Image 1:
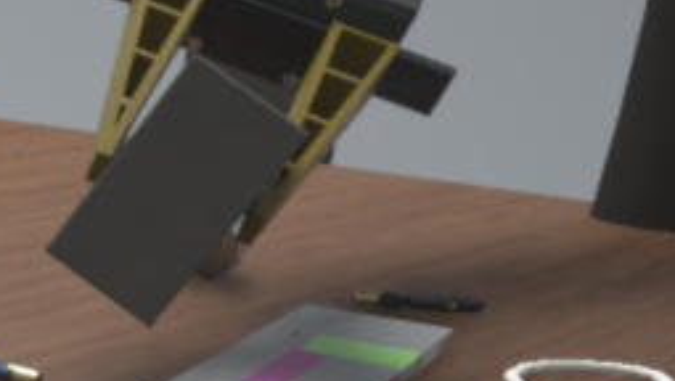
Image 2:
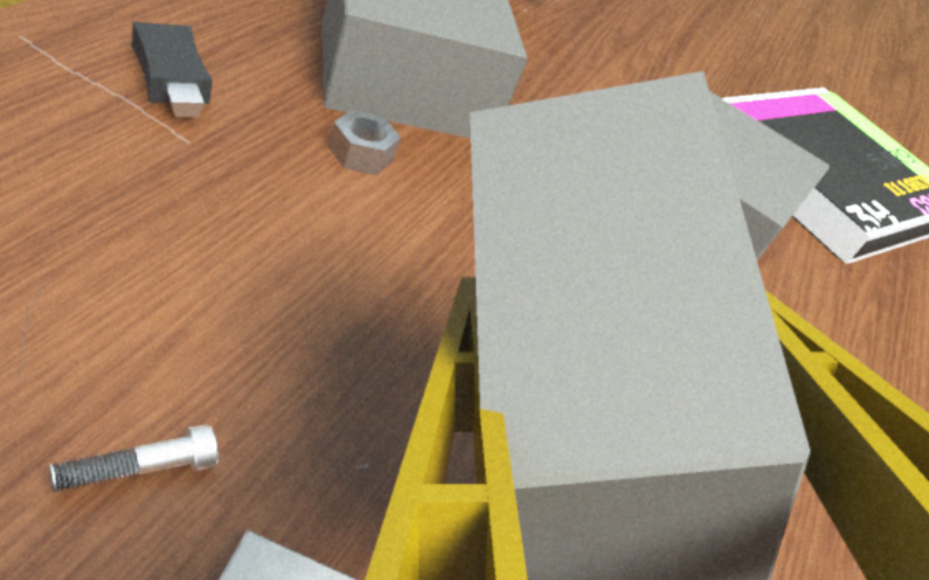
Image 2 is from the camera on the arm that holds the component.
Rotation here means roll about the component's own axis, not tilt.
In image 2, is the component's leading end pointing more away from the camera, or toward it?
away

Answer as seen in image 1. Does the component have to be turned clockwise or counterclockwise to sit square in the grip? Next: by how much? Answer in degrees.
12.9° counterclockwise

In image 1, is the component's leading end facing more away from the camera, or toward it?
toward

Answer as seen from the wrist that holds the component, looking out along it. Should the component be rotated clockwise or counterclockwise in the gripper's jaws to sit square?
clockwise
